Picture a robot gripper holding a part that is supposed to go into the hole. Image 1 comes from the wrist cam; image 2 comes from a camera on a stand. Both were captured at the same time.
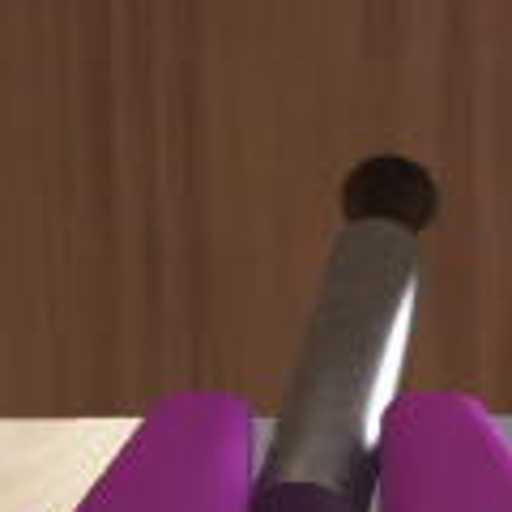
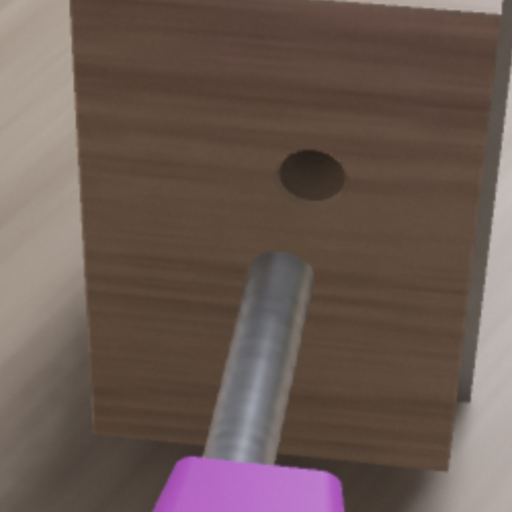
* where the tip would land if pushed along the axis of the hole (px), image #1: (373, 183)
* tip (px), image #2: (281, 273)
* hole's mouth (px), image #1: (388, 202)
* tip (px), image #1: (377, 264)
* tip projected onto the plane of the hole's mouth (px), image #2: (296, 185)
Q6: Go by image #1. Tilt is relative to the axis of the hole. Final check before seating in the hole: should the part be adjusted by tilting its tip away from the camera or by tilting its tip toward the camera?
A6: It should be adjusted by tilting its tip 4° toward the camera.
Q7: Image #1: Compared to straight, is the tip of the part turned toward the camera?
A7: No
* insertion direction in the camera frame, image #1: [0.00, -0.39, 0.92]
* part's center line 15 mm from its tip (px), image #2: (253, 394)
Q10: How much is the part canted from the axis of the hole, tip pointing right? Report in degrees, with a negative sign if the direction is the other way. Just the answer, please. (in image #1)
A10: 7
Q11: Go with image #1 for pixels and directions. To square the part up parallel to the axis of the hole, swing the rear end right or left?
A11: right
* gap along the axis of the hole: 13.3 mm
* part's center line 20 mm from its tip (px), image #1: (342, 388)
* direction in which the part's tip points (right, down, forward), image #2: [0.21, -0.76, 0.62]
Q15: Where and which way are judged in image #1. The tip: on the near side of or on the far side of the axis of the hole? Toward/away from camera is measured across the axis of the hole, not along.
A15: near side
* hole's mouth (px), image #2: (311, 178)
